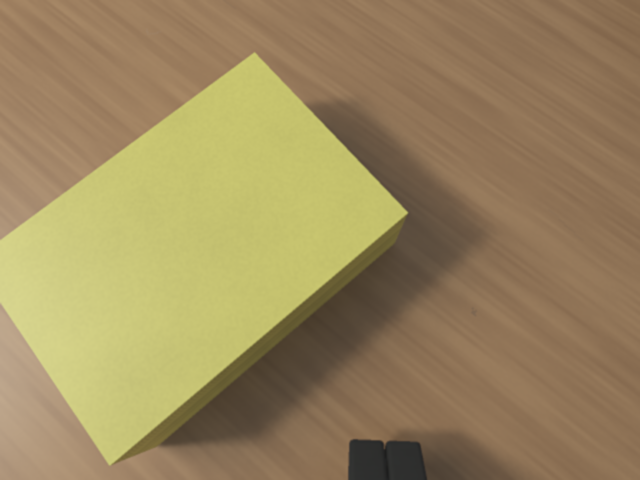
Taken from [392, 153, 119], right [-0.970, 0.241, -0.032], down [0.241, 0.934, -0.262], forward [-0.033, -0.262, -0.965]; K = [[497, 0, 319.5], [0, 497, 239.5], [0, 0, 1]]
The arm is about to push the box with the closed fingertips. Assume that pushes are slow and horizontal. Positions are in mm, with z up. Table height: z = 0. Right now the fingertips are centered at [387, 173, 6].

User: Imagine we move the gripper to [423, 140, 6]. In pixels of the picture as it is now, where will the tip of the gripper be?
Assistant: [185, 352]

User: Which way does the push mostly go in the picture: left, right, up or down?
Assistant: left

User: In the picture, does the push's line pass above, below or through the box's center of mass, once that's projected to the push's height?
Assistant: Below it

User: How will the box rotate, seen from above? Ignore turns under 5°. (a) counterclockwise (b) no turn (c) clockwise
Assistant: c
